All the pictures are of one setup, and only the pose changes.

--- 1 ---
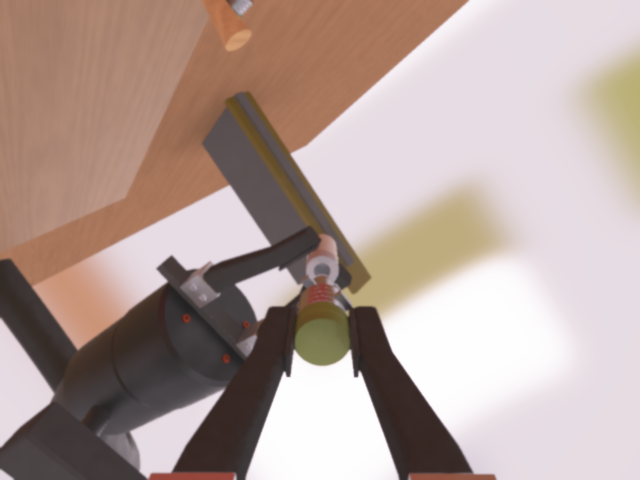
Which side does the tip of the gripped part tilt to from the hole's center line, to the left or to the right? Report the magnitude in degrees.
0 degrees
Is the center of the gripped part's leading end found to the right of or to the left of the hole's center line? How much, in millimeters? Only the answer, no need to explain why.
0.0 mm

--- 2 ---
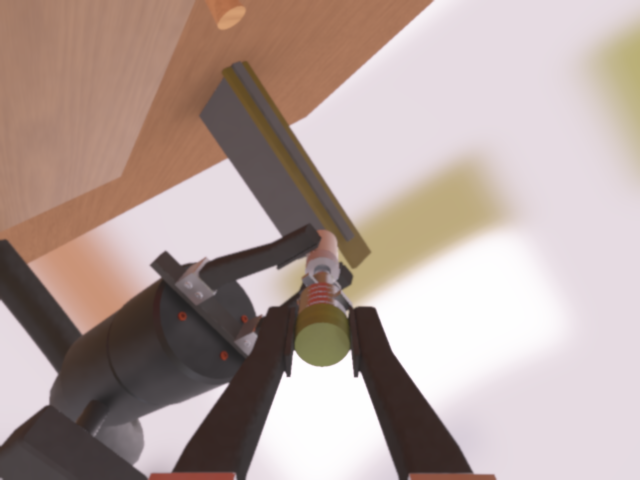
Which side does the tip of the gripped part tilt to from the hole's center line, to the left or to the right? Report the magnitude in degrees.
0 degrees
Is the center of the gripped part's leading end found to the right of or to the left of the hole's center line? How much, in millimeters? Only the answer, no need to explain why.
0.0 mm

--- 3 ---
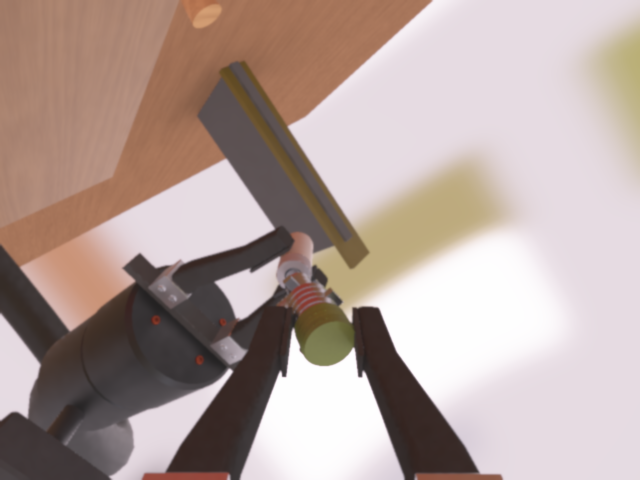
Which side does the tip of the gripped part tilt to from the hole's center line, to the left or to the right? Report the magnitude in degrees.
18 degrees left

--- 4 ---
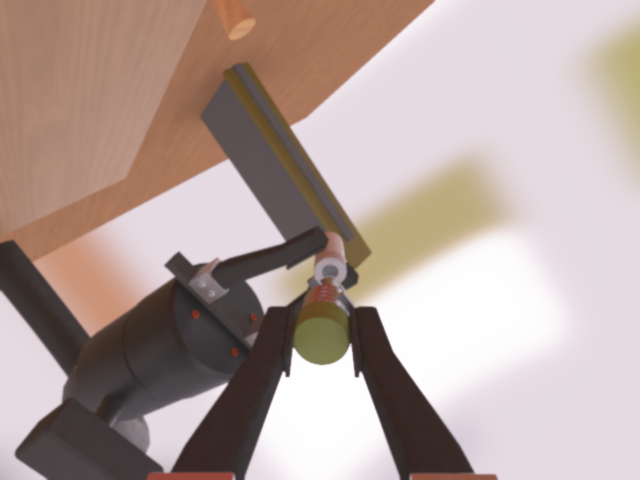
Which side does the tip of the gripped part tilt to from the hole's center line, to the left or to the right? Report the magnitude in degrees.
4 degrees right
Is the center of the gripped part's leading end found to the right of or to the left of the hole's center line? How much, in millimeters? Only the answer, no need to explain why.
0.2 mm left

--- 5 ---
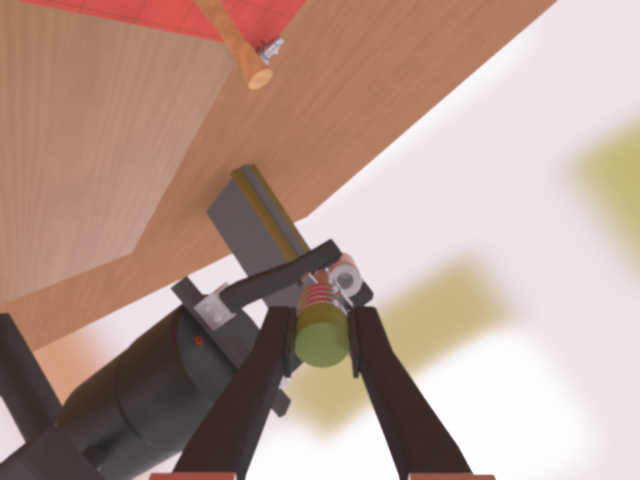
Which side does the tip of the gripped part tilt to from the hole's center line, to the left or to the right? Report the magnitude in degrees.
0 degrees
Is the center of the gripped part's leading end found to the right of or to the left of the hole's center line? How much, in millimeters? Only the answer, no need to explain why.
10.8 mm left
